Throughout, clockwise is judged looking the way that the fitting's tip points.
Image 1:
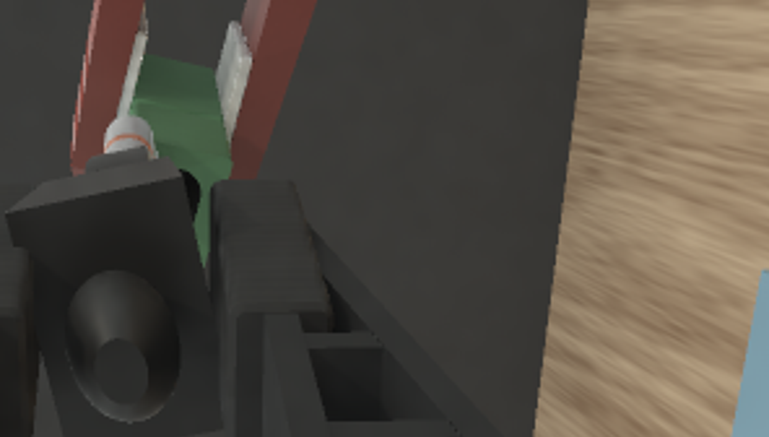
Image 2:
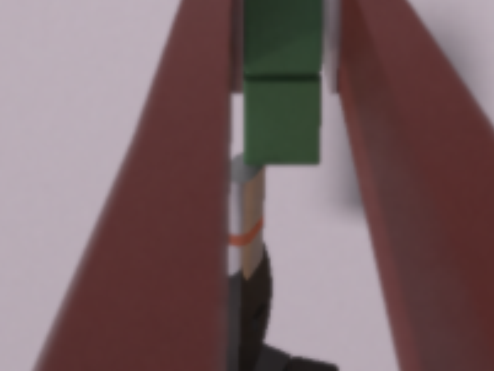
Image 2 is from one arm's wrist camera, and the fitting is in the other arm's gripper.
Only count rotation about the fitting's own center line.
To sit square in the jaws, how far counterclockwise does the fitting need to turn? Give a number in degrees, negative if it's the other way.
-12
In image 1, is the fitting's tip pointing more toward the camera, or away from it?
away
